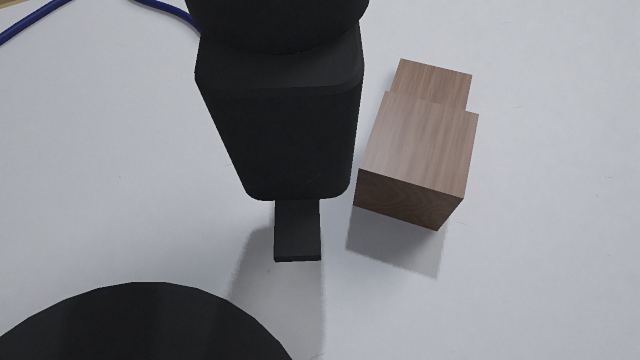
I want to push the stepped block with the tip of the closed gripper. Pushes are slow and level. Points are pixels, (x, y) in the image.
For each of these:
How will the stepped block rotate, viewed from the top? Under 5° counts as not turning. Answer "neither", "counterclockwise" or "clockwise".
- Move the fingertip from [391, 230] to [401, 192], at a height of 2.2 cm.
neither
